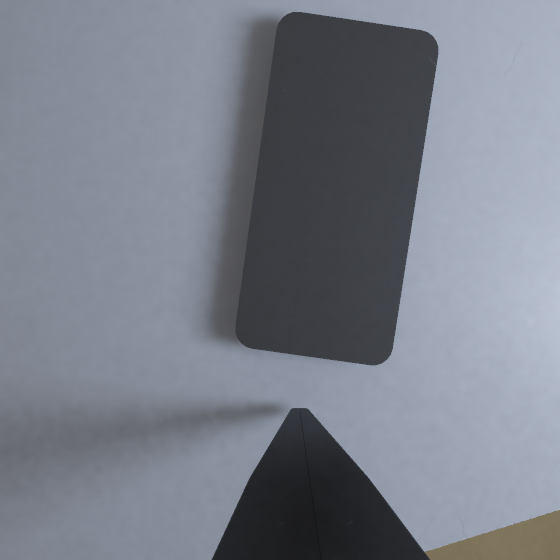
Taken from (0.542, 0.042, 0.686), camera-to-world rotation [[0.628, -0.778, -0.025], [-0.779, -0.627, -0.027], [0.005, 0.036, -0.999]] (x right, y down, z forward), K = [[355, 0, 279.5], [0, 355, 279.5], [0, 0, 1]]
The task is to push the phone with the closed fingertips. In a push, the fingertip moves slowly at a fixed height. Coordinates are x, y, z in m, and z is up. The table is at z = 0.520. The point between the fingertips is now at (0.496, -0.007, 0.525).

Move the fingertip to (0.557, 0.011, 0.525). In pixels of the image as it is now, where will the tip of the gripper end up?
(351, 284)

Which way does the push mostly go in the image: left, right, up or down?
up

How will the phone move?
It slides, and turns counterclockwise by about 10° (seen from above).
